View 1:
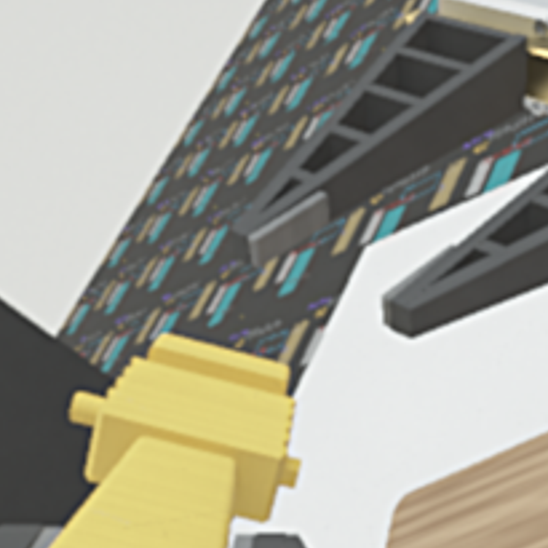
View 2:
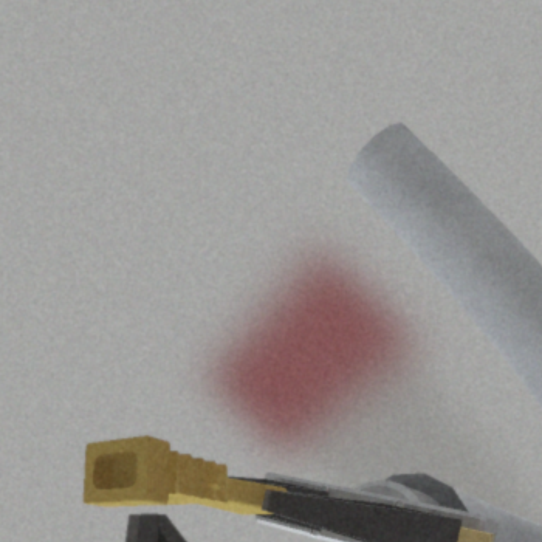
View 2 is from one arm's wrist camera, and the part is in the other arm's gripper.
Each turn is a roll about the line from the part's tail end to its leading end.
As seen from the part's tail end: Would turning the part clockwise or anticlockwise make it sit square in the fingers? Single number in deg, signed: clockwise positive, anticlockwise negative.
-14
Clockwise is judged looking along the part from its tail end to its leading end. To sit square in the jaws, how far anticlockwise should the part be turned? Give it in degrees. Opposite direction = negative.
14
